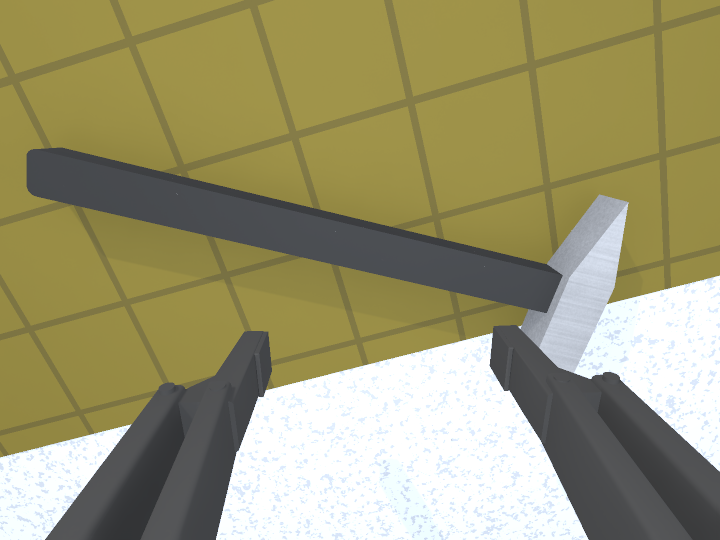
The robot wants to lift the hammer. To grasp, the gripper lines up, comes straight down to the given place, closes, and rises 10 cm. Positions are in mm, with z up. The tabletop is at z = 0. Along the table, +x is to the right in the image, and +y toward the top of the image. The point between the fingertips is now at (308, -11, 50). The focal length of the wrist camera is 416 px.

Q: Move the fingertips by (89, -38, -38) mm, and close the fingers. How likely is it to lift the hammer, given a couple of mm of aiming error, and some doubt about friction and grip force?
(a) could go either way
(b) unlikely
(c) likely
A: a

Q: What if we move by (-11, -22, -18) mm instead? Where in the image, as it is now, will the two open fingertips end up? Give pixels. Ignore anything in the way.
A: (256, 374) and (449, 369)
